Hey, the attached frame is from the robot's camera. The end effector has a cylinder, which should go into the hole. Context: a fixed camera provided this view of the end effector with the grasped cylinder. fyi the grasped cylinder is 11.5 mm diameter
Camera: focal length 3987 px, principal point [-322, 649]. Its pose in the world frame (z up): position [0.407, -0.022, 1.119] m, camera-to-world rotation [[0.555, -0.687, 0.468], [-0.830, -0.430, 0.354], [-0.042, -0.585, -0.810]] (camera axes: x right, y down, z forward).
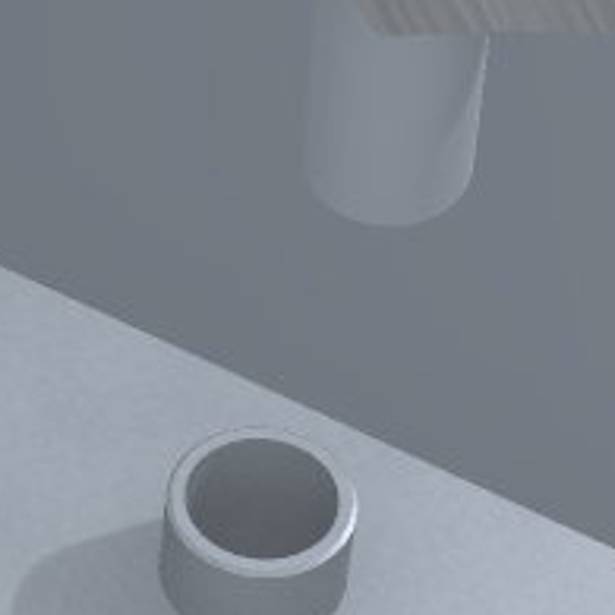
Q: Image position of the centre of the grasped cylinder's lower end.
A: [387, 161]
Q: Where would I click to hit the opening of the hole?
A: [261, 498]
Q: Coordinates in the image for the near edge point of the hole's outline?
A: [253, 558]
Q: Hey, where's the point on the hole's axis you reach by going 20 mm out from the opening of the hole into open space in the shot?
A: [283, 327]
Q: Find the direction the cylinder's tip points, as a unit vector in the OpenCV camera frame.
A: [0.09, 0.55, 0.83]
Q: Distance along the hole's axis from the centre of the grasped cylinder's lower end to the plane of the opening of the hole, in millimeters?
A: 38 mm
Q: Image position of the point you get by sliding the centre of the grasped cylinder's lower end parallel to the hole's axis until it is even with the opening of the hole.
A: [336, 500]
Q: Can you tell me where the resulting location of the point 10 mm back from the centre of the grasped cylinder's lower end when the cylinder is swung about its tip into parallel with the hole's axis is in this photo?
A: [403, 57]
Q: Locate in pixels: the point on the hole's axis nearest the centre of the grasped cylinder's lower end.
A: [304, 159]
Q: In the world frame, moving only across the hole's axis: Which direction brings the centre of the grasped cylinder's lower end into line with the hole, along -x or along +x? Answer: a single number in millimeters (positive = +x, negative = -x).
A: -3
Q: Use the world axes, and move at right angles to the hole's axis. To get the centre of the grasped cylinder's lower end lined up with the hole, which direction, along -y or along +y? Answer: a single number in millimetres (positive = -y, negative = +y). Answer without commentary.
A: -5
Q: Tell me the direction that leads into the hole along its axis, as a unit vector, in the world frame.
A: [0.00, 0.00, -1.00]
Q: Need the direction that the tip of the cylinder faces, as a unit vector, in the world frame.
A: [0.06, -0.01, -1.00]
